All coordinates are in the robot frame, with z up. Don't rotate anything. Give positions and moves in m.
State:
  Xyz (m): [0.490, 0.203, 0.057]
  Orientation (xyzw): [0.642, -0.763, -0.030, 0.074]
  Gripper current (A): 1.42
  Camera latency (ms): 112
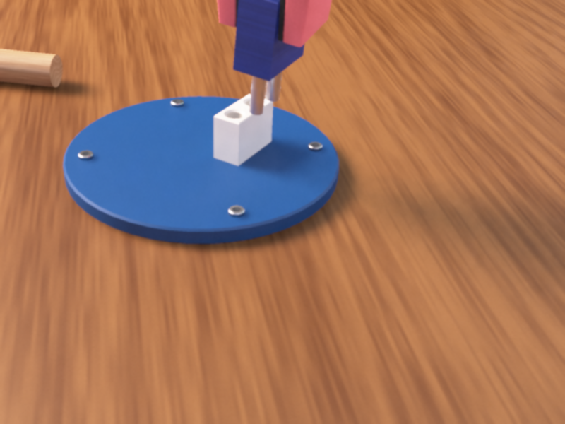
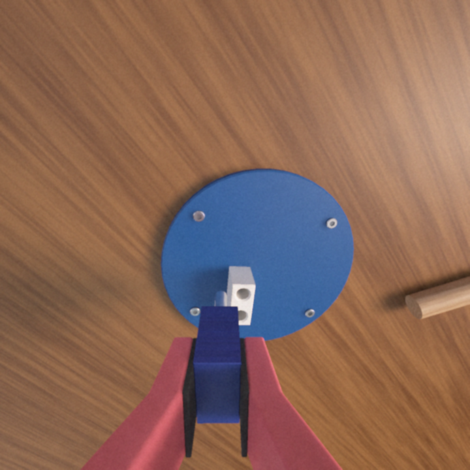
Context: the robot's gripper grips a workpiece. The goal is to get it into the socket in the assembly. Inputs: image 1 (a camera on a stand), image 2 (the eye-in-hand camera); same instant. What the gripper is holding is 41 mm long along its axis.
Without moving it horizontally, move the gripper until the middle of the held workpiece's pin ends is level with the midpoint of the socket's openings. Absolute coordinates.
[0.490, 0.203, 0.052]
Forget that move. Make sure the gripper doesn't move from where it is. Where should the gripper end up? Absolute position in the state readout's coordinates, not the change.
[0.490, 0.203, 0.057]
